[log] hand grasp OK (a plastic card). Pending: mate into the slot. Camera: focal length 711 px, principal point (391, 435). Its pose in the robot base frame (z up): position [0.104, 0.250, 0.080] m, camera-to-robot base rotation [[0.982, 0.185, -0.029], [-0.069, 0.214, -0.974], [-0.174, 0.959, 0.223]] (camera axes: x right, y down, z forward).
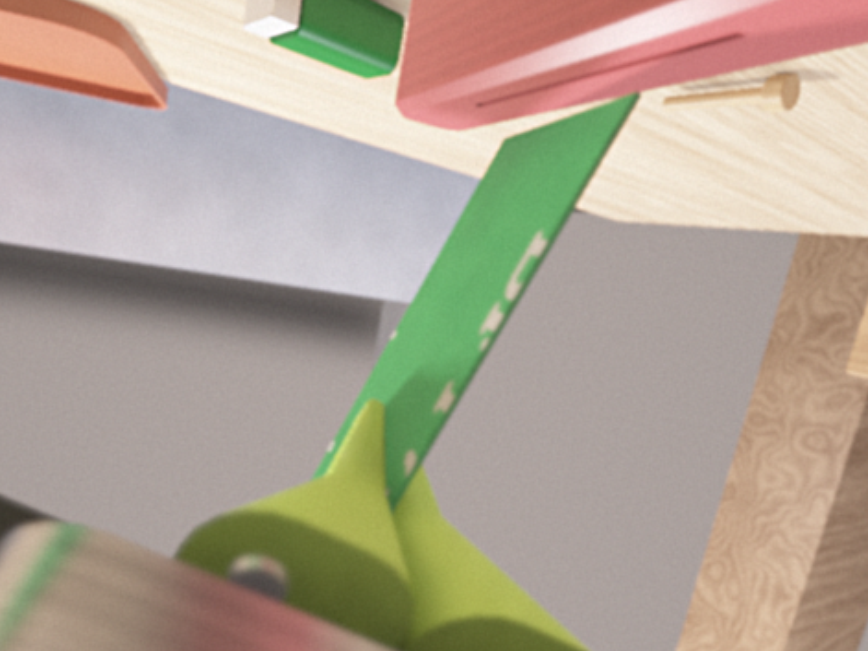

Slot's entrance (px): (576, 78)
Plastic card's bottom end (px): (557, 120)
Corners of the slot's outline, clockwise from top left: (476, 104), (730, 34), (738, 38), (483, 106)
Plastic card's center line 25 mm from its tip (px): (471, 270)
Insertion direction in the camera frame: [0.17, -0.96, -0.22]
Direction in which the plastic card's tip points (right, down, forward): [0.49, -0.85, -0.20]
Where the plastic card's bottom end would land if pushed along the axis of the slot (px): (562, 98)
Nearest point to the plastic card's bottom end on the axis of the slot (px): (571, 104)
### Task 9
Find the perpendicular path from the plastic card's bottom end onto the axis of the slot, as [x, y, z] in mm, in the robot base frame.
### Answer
[0.2, 10.4, 0.0]
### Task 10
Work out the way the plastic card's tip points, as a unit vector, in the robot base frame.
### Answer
[0.33, -0.02, -0.94]
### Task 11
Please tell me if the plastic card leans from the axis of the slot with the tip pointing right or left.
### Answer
Right
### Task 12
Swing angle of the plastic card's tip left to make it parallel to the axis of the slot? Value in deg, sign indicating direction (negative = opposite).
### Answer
+19
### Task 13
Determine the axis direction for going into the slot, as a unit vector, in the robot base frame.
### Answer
[0.00, 0.00, -1.00]
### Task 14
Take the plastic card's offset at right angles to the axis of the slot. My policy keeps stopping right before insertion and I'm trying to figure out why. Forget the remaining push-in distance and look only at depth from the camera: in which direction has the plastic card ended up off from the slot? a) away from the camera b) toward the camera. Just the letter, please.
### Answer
a
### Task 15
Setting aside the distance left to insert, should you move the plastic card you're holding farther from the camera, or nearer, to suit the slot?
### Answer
Nearer
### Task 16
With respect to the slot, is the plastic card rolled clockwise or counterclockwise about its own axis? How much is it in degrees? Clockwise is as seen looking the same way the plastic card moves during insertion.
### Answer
14° counterclockwise
